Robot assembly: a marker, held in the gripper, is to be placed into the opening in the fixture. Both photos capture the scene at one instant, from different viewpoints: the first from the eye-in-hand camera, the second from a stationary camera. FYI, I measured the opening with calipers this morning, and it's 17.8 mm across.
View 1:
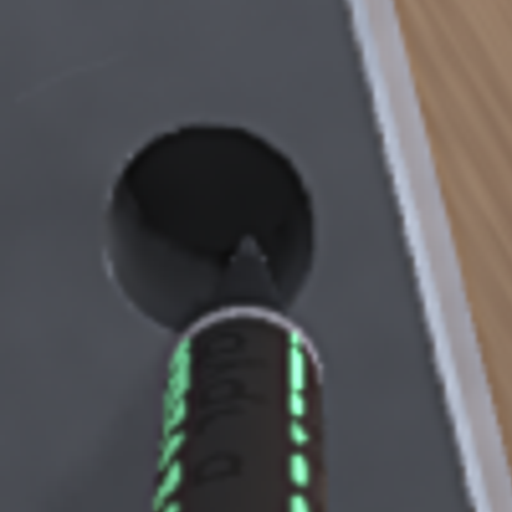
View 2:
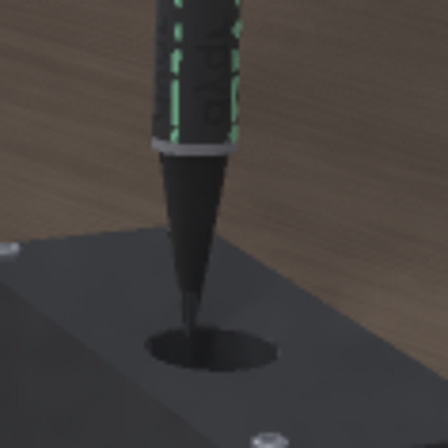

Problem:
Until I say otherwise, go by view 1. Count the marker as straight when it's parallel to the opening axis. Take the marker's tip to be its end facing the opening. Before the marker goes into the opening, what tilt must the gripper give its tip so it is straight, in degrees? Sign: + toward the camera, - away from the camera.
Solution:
-4°
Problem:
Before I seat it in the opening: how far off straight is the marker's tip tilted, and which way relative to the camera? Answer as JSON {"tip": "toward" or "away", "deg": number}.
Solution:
{"tip": "toward", "deg": 4}
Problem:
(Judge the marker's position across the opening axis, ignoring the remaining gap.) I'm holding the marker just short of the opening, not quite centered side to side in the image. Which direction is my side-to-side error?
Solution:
Rightward.
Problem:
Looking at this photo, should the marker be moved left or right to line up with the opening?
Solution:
It should be moved left.
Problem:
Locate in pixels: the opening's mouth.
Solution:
[208, 232]
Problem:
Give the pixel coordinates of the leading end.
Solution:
[248, 242]
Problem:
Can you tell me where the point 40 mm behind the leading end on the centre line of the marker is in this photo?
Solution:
[242, 484]
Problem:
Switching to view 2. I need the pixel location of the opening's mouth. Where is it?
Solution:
[213, 347]
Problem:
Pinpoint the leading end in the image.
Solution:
[189, 335]
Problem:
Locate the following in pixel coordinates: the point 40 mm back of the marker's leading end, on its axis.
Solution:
[197, 37]
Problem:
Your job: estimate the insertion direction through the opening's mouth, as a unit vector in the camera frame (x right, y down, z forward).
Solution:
[-0.05, 0.91, 0.42]
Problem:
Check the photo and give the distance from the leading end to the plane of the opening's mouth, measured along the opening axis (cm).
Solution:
0.18 cm
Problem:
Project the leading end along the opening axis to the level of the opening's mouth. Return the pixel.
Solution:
[188, 348]
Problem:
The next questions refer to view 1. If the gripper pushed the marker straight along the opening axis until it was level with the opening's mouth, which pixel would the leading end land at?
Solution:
[248, 236]
